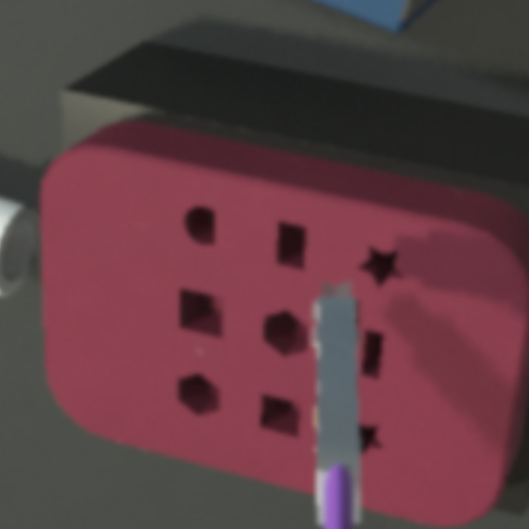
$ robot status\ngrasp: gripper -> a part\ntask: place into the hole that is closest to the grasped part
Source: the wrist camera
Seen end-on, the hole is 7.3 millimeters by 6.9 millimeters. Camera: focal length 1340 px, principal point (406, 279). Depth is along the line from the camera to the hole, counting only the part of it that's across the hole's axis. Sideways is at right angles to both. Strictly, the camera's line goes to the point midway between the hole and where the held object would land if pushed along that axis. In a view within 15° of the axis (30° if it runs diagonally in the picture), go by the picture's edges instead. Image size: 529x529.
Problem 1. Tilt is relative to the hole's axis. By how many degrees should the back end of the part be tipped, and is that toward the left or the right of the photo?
22°, toward the left.
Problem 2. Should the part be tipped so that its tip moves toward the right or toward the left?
Its tip should move toward the right.
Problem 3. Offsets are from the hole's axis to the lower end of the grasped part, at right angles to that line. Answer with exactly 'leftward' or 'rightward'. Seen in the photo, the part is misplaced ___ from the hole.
leftward
